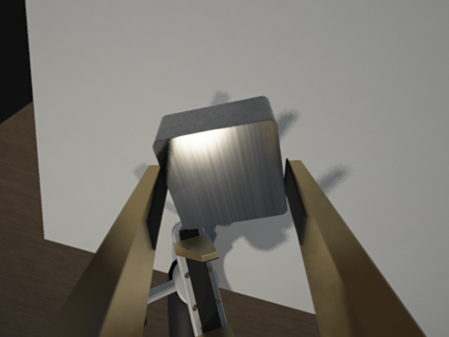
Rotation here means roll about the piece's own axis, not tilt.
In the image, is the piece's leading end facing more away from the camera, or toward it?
Away

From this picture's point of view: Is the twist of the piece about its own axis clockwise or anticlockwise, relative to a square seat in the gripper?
Anticlockwise

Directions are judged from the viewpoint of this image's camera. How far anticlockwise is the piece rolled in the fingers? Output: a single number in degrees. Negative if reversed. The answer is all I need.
10

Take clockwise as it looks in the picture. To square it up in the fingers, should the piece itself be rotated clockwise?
Yes

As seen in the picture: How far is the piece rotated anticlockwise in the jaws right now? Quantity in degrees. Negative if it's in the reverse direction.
10
